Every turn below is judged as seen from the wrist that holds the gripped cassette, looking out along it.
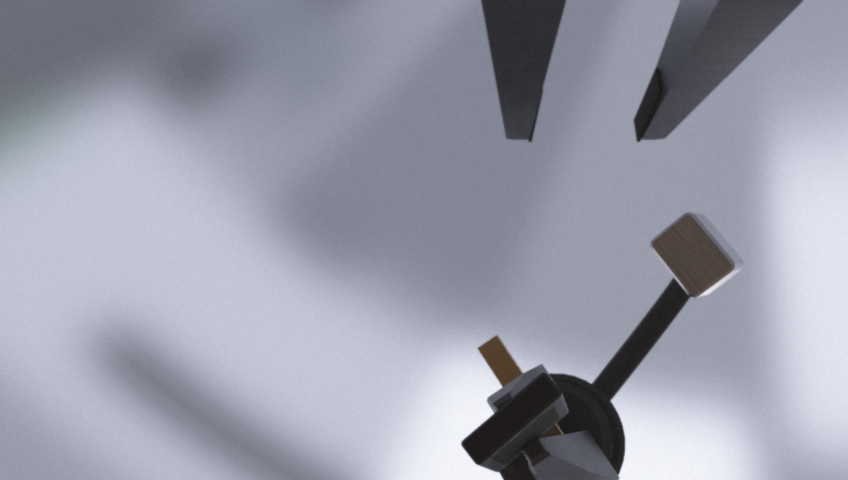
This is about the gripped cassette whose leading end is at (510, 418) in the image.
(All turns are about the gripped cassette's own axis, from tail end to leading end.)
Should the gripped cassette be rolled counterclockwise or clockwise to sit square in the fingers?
counterclockwise
